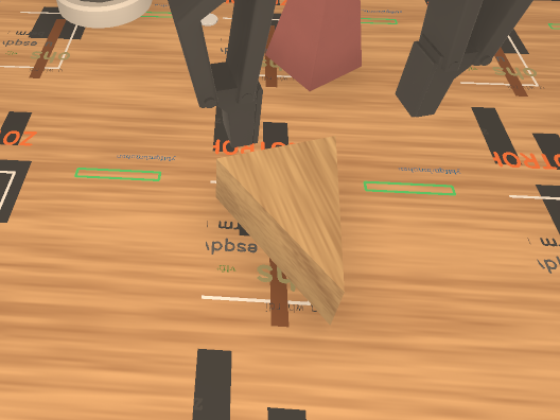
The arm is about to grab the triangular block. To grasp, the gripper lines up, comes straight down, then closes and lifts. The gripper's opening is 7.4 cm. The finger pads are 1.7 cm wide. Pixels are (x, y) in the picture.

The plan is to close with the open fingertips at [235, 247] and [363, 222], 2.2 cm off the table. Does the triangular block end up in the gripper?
Yes.
